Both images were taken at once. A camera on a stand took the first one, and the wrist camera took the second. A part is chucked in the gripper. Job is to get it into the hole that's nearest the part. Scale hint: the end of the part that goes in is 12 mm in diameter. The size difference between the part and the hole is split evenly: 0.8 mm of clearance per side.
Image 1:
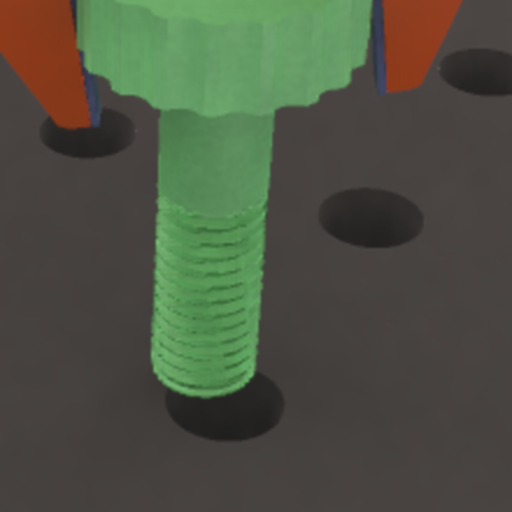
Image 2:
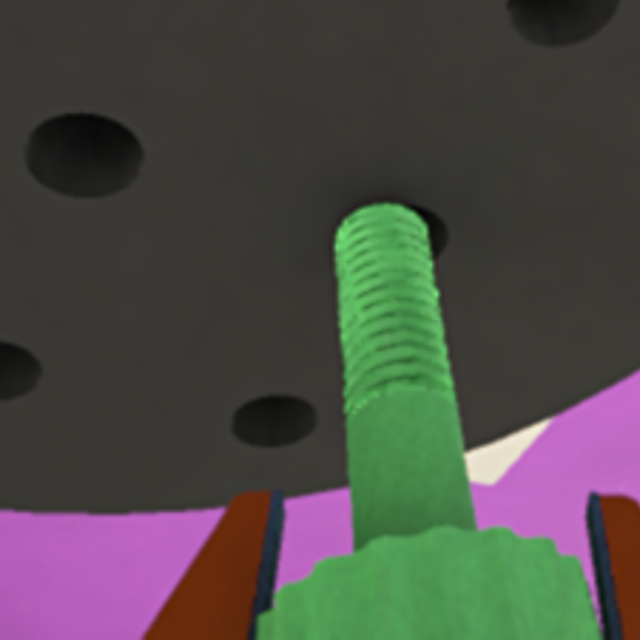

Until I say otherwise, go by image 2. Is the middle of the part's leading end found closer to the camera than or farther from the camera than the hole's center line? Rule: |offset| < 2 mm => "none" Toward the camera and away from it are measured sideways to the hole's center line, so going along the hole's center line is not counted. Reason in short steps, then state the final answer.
Image 2: leading end at (381, 234), hole at (398, 241)
Image 1: leading end at (203, 366), hole at (224, 401)
Let g be the gap along the axis, d the offset away from image 2's camera, and s the offset to the right in image 2
s ≈ -2.2 mm
In image 2 it looks -1.1 mm out along the axis: 0.75 g + 0.66 d + 0.01 s = -1.1
In image 1 it looks 3.9 mm out along the axis: 0.76 g - 0.65 d + 0.09 s = 3.9
Solving: g = 2.0 mm, d = -3.9 mm
So: closer
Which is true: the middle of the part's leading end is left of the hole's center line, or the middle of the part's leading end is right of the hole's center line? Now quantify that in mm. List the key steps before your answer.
Leading end at (381, 234), hole at (398, 241)
Gap along the axis ≈ 2.0 mm
Pushed straight in, it lands at (379, 222)
Its miss has a component of 16.4 px left
Scale that way ≈ 7.53 px/mm
Offset = 16.4 / 7.53 = 2.2 mm
So: 2.2 mm left
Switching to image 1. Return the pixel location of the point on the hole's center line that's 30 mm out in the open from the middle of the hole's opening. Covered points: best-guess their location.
(239, 182)
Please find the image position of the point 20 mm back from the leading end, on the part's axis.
(210, 224)
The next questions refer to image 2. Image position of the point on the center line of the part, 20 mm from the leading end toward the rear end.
(397, 376)
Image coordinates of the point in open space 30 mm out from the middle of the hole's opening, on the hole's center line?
(429, 466)
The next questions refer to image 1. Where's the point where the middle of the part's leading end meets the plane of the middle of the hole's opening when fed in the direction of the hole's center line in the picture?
(202, 379)
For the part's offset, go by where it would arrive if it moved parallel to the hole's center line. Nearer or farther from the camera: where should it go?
nearer
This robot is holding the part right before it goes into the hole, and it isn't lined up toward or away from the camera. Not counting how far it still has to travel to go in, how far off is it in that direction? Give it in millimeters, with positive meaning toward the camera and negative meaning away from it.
-3.7 mm
